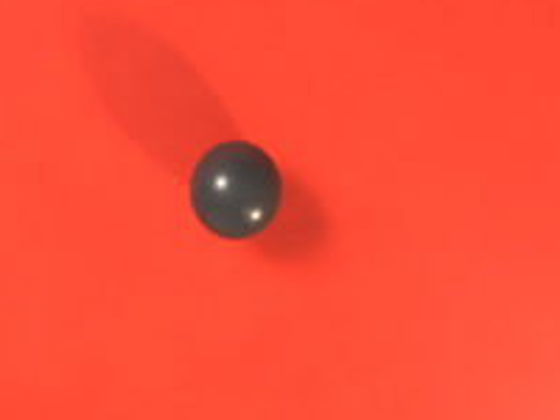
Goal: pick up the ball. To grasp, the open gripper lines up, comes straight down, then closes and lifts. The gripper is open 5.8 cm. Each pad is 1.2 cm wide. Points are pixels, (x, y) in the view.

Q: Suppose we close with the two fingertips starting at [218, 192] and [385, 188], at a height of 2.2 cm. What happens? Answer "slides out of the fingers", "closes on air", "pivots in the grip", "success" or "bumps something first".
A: bumps something first
